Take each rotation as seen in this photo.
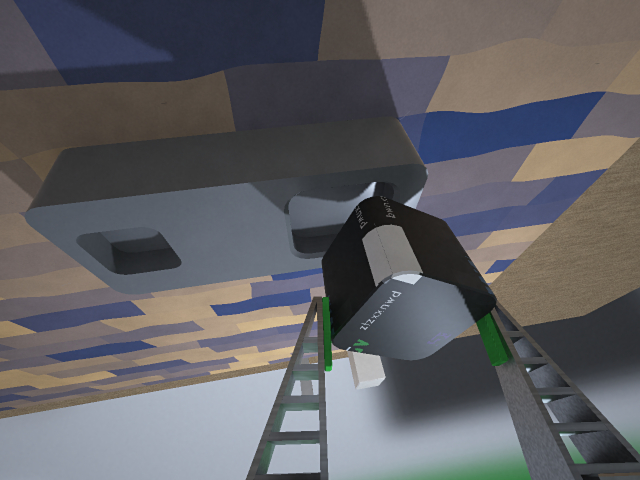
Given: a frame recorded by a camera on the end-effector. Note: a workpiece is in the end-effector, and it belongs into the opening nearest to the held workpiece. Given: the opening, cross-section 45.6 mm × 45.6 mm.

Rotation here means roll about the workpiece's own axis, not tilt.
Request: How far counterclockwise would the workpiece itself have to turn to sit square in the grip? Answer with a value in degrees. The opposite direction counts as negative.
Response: +26
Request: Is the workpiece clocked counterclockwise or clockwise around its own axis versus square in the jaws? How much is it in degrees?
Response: 26° clockwise
